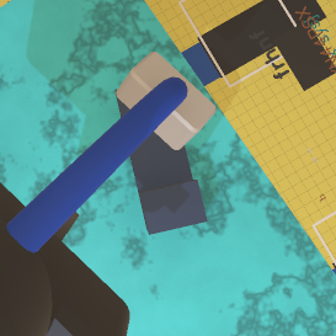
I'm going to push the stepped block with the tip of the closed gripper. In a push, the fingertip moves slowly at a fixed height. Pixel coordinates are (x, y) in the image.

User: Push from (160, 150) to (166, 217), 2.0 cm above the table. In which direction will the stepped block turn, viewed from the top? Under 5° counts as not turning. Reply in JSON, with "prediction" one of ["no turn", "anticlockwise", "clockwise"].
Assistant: {"prediction": "no turn"}
